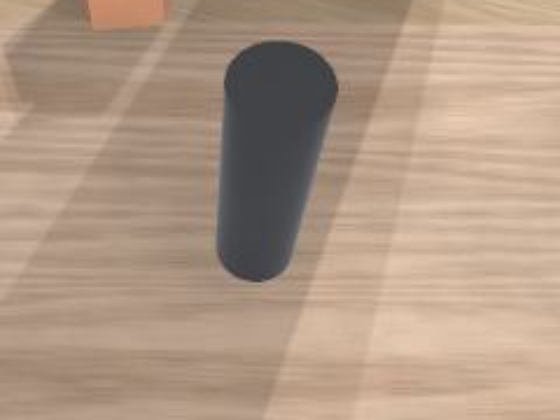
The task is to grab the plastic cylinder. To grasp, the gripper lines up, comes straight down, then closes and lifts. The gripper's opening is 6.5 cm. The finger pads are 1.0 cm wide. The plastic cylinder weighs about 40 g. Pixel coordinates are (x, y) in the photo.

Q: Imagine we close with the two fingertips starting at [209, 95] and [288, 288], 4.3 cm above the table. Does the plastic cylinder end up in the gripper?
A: Yes.
